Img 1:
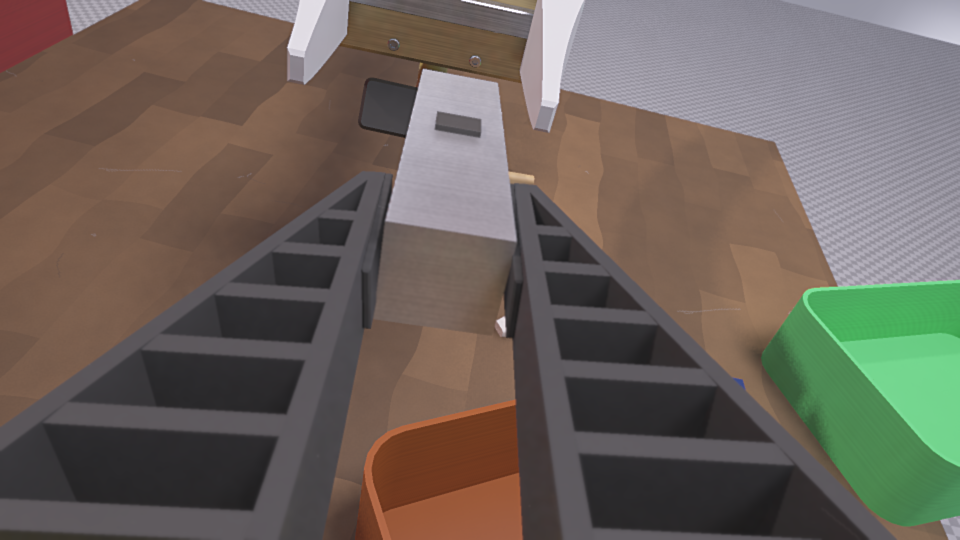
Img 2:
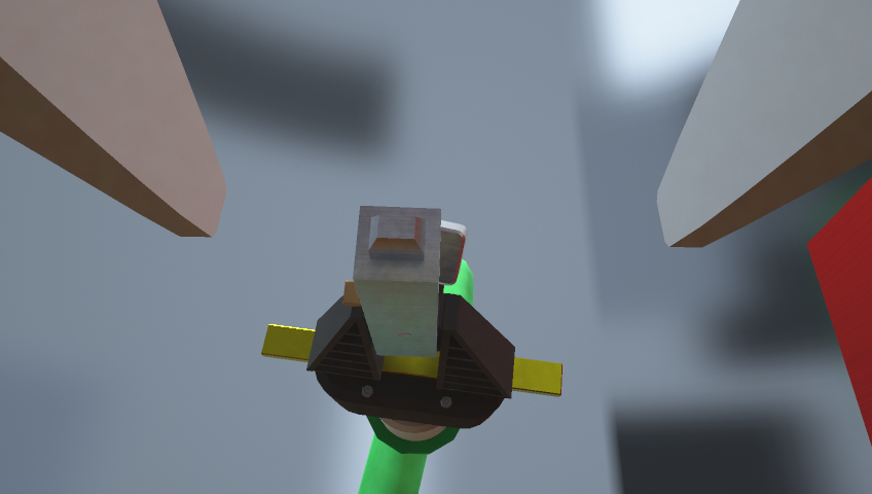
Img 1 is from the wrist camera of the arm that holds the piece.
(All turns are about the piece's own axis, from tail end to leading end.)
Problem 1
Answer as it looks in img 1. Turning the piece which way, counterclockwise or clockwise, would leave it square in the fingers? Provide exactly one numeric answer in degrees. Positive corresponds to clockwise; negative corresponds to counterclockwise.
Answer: -6
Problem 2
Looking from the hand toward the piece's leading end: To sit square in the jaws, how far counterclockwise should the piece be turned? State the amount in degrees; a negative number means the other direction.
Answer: 6
